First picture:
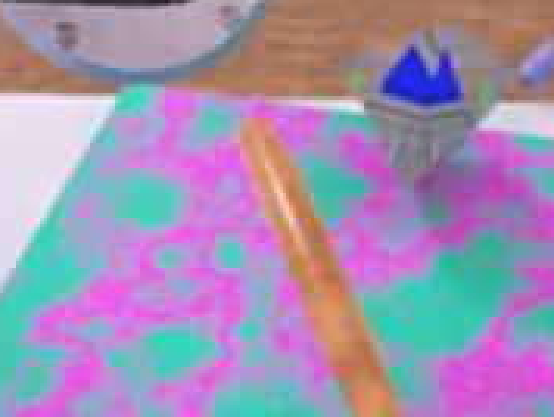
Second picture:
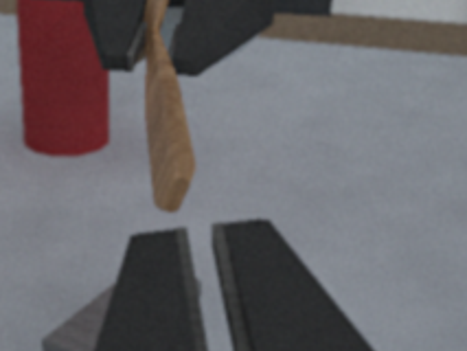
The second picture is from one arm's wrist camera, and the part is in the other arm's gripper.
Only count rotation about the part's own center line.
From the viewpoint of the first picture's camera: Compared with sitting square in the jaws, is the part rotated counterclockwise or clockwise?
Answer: Counterclockwise

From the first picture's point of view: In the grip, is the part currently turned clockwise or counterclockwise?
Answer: Counterclockwise
